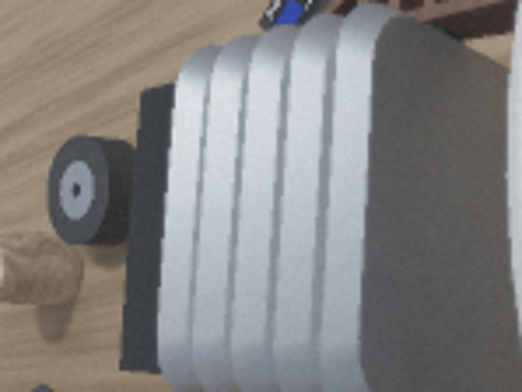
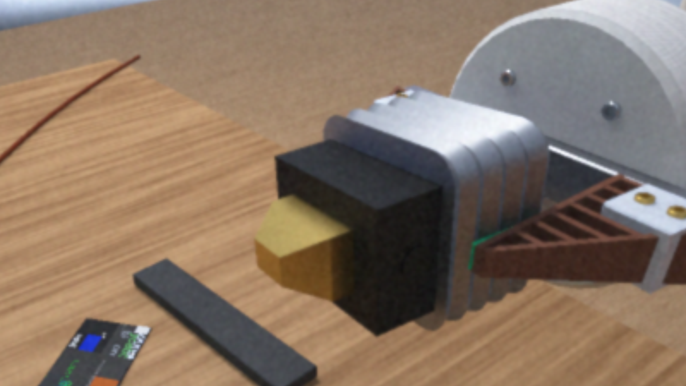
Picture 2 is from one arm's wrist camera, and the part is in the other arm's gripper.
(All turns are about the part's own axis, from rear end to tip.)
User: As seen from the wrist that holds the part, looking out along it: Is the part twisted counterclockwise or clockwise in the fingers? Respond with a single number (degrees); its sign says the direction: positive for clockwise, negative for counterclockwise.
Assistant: 5
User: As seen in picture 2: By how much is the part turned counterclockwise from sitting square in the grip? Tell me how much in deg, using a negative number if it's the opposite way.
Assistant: 5
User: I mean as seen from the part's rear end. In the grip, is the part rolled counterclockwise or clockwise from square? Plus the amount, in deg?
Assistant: clockwise, 5°
